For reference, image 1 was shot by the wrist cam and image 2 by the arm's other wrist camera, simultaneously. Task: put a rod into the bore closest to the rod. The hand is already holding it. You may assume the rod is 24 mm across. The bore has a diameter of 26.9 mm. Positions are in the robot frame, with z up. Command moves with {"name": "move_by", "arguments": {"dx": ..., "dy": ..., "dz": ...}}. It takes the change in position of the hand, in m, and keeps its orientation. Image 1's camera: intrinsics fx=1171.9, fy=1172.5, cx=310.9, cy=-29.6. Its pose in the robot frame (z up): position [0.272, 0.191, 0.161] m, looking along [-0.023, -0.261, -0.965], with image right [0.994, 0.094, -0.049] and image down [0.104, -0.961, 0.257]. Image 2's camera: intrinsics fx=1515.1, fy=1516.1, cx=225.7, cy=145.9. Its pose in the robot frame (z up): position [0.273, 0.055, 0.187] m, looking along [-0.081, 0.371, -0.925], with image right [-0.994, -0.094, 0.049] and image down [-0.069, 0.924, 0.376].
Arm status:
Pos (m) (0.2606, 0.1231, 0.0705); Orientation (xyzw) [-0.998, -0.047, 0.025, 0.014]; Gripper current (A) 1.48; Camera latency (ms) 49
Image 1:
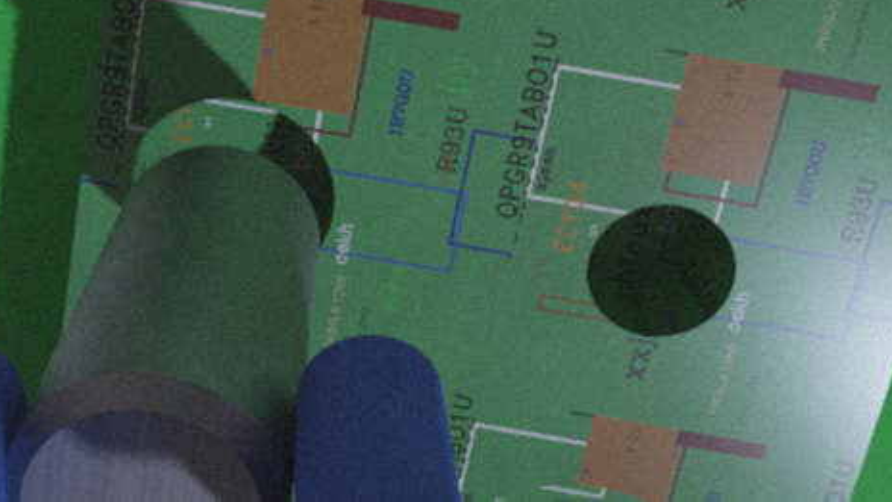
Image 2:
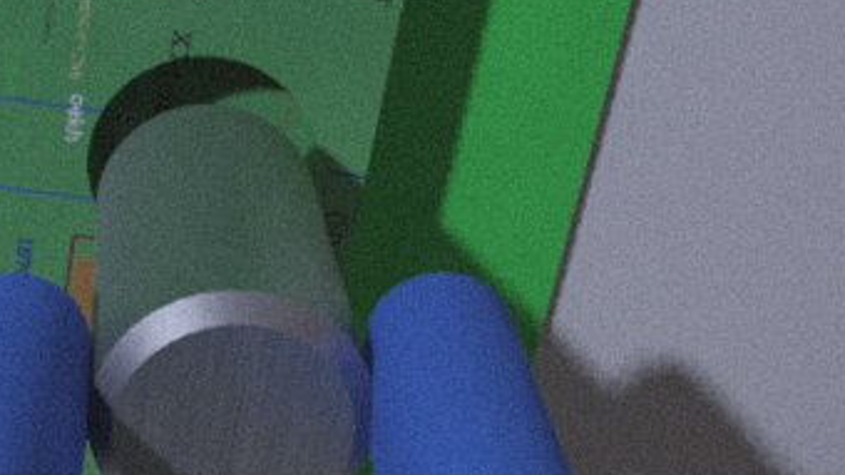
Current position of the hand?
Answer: (0.2606, 0.1231, 0.0705)
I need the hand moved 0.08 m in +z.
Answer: {"name": "move_by", "arguments": {"dx": 0.0000, "dy": 0.0000, "dz": 0.0800}}
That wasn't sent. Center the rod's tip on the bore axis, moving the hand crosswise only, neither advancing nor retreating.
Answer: {"name": "move_by", "arguments": {"dx": 0.0000, "dy": -0.0002, "dz": 0.0000}}
